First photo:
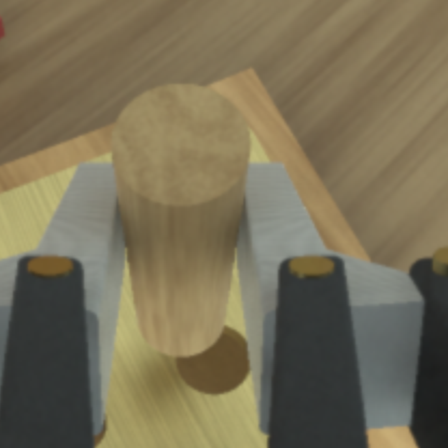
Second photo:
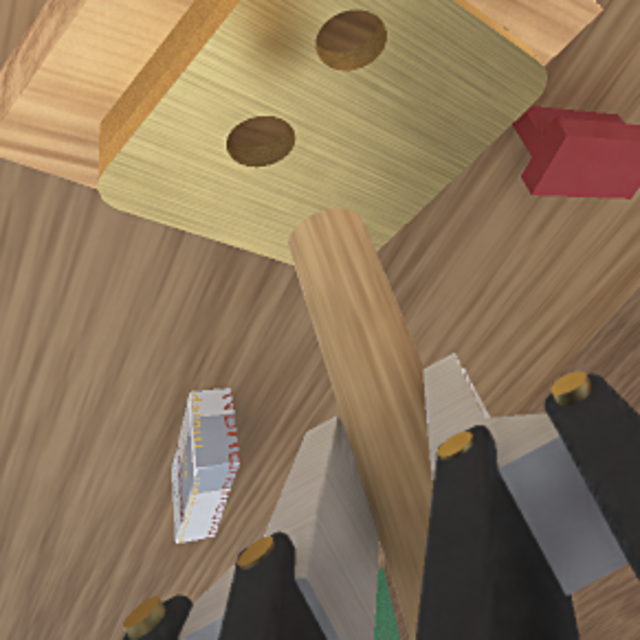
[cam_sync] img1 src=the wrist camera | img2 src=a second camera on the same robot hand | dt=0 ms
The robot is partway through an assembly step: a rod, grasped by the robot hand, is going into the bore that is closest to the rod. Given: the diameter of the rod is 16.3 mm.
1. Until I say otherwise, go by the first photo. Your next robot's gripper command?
Swing the rod's tail end 3.0 degrees right and 2.4 degrees down in the image, pivoting on its tip. Move the rod 9.0 mm right and 1.7 mm down in the image. Then slide it straight in.
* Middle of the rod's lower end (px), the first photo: [180, 315]
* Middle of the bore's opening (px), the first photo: [214, 358]
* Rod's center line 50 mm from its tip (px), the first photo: [180, 214]
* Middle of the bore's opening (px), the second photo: [261, 142]
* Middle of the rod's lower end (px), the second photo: [326, 235]
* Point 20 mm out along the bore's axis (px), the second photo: [274, 201]
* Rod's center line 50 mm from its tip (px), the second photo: [410, 467]
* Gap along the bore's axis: 33.9 mm
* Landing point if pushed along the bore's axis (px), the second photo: [297, 130]
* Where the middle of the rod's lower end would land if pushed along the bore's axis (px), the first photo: [172, 351]
